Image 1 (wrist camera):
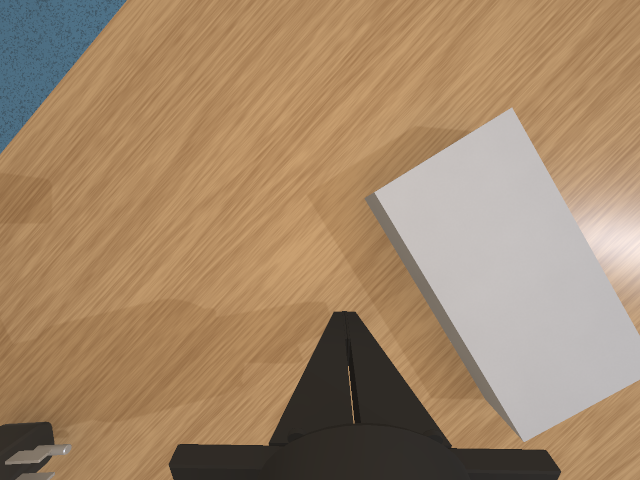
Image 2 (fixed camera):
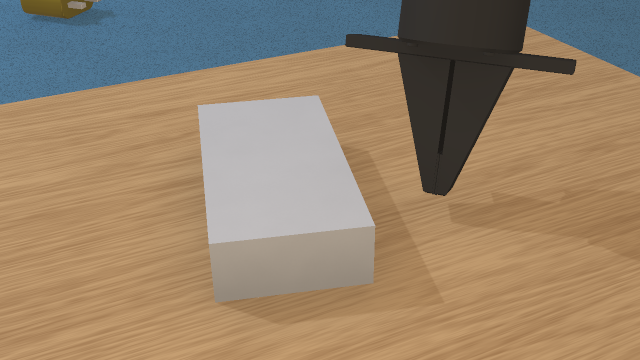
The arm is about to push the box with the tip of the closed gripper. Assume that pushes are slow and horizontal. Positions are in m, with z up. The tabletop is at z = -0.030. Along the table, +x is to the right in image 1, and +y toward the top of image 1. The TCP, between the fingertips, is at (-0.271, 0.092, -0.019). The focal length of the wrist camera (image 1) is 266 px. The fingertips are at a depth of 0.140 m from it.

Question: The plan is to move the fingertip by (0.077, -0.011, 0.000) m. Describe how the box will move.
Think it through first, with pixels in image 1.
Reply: The push goes from (344, 323) to (490, 344).
In image 1, it goes mostly right.
The center of mass is at (496, 275). Projected to the push's height, it's at (491, 273).
The push's line passes below the center of mass.
Pushing right, below the center of mass, turns it counterclockwise.
Answer: It slides, and turns counterclockwise by about 20° (seen from above).
